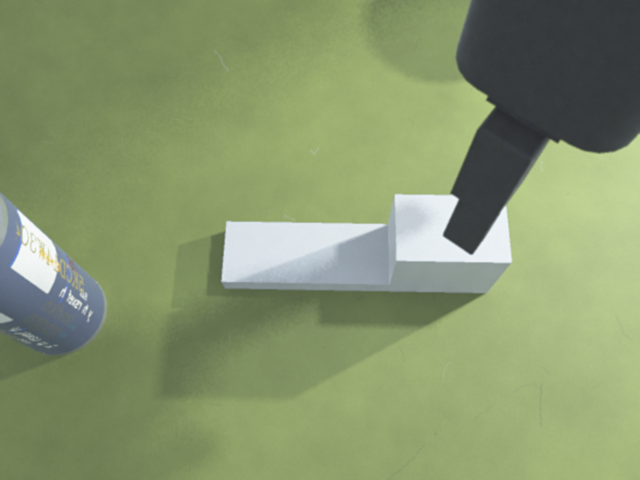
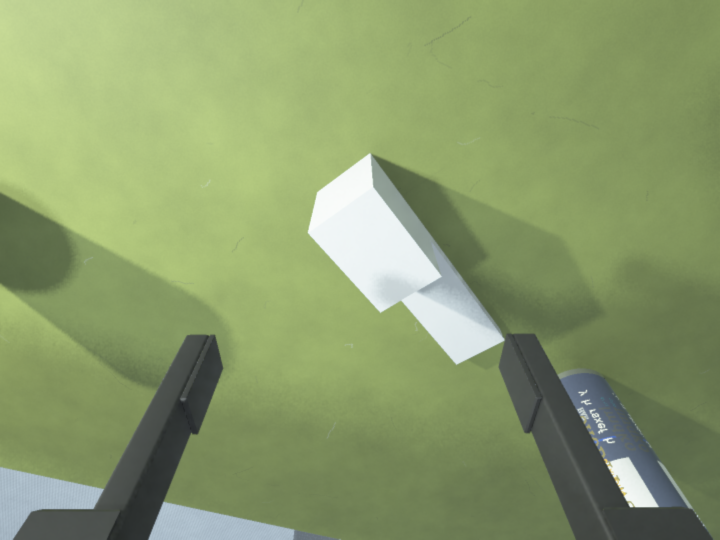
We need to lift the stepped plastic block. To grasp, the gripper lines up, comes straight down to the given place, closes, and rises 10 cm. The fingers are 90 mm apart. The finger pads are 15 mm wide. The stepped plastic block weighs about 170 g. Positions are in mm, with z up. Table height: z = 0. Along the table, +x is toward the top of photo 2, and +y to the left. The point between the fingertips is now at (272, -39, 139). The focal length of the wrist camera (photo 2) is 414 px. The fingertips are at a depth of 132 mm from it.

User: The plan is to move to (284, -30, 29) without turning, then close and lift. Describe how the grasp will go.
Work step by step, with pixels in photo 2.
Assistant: Open fingertips: (257, 191) and (427, 190)
Their height above the table: 29 mm
Way in: clear.
The fingers overlap it by 26 mm from their tips.
They meet a corner or a slope.
That's too steep for friction to hold.
Answer: It slips out as the fingers close.

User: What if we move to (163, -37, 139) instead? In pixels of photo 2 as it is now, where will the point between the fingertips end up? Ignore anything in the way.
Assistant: (355, 528)

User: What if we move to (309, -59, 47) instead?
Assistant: (403, 153)
